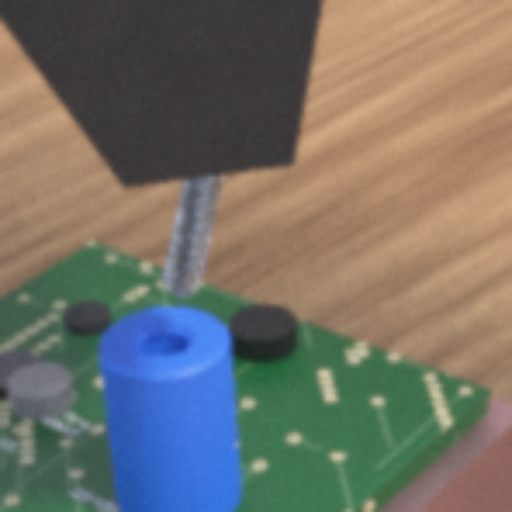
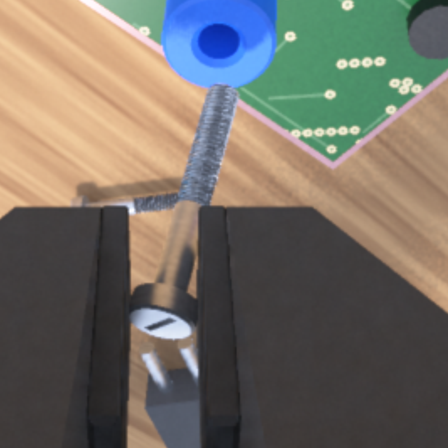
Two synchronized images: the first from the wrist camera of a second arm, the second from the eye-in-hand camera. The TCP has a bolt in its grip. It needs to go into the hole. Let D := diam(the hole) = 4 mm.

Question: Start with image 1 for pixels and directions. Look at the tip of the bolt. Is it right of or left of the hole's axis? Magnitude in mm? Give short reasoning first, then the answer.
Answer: Leading end at x=180, y=284, hole at x=163, y=339
Gap along the axis ≈ 4.8 mm
Pushed straight in, it lands at x=185, y=334
Its miss has a component of 21.4 px right
Scale that way ≈ 12.27 px/mm
Offset = 21.4 / 12.27 = 1.7 mm
Answer: Right, 1.7 mm

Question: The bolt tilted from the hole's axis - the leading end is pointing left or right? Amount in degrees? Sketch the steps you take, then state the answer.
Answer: Leading end at x=180, y=284
10 mm back along its center line: x=201, y=189
If it were straight, that would be at x=170, y=175
The difference has a component of 29.2 px right
At about 12.92 px/mm, that's 29.2 / 12.92 = 2.3 mm
Its rear end leans asin(2.3 / 10) = 13° that way, so its leading end points left
Answer: Left, 13°

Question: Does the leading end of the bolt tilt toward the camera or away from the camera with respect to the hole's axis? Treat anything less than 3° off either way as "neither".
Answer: Away
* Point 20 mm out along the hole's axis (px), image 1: x=142, y=120
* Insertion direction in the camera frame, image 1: [0.01, 0.84, 0.54]
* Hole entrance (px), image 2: x=218, y=45
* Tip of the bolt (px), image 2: x=223, y=92
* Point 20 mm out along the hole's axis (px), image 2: x=208, y=194
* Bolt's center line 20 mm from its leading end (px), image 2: x=170, y=284
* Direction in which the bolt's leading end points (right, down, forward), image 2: [0.24, -0.86, 0.45]
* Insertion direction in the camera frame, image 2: [0.08, -0.74, 0.67]
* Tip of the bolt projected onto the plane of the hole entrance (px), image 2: x=225, y=60

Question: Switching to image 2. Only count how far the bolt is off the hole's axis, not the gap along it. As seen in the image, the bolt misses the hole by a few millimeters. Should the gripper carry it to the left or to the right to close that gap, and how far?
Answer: To the left, 0.7 mm

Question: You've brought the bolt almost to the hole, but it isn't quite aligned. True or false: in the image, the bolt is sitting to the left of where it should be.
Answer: False
